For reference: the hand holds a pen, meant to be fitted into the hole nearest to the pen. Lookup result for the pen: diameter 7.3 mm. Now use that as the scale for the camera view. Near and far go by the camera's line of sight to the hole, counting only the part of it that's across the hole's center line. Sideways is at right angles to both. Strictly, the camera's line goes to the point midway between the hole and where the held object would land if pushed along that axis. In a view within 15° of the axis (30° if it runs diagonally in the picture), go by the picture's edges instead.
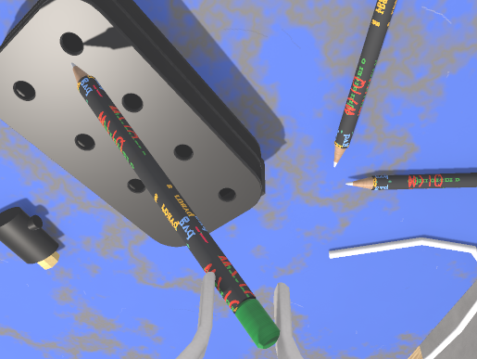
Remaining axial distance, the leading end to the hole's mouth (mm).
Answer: 8 mm
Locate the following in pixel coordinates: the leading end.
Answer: [71, 63]
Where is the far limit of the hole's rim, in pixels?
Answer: [67, 52]
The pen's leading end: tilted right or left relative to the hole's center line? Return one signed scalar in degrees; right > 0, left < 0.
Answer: -33
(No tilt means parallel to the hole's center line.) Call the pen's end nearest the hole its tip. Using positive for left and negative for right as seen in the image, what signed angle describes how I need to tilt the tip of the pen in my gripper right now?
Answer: -33°
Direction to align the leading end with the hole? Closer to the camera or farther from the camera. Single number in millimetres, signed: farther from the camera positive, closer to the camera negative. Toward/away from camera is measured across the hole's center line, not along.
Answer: -2
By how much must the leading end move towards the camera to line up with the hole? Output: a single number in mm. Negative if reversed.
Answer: 2
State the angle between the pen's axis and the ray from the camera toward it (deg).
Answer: 38°
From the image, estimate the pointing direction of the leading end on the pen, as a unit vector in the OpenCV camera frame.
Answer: [-0.54, -0.74, 0.41]
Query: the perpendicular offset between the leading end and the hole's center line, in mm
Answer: 3 mm
